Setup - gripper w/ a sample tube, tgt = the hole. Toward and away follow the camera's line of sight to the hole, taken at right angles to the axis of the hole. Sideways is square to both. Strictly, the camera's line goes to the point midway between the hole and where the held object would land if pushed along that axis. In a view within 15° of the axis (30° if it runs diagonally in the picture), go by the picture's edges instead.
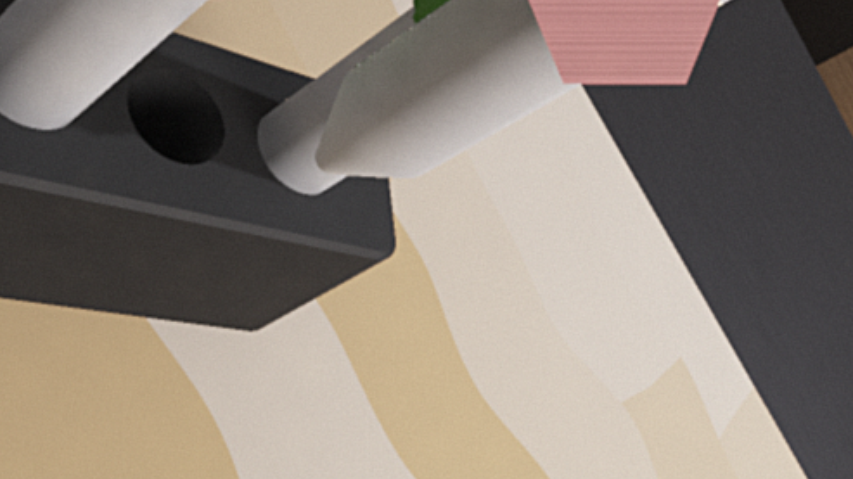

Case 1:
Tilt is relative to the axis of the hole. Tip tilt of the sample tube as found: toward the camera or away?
As found, the tip is tilted 3° away from the camera.
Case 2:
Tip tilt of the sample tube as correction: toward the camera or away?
As correction, the tip should be tilted 3° toward the camera.
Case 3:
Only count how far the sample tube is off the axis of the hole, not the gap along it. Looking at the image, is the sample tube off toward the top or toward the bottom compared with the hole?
It's off toward the bottom of the image.
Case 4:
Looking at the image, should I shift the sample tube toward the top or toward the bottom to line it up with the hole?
Shift it toward the top of the image.
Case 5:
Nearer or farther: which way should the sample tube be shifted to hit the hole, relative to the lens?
Farther
